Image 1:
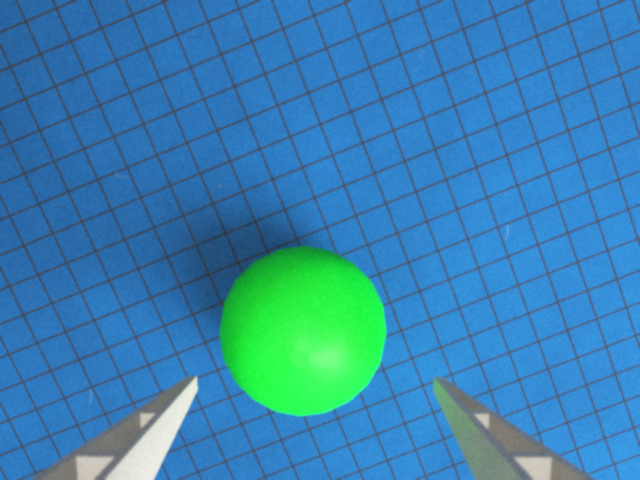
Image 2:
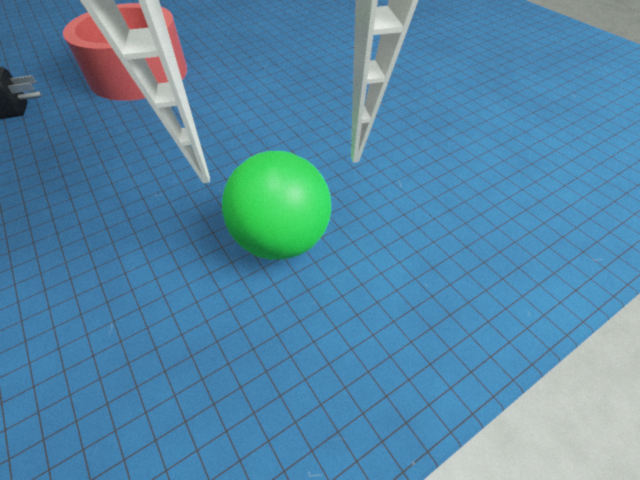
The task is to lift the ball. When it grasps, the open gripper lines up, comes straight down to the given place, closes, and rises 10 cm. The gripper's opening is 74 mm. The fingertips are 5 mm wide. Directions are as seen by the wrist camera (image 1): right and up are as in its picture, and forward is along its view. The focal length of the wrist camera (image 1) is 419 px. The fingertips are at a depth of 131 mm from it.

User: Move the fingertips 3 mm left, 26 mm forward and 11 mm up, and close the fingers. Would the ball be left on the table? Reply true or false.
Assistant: false

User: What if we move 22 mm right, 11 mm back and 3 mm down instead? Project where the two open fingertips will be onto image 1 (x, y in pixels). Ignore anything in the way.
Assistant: (262, 405) and (520, 406)

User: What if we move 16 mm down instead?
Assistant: (197, 435) and (433, 436)

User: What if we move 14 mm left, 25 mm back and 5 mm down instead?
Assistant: (113, 438) and (405, 438)

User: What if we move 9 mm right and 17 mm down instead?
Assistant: (227, 437) and (463, 437)

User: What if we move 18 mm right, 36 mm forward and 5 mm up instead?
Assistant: (268, 340) and (453, 341)

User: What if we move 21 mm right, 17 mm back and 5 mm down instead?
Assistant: (255, 424) and (526, 425)

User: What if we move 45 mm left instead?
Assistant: (53, 383) and (290, 384)
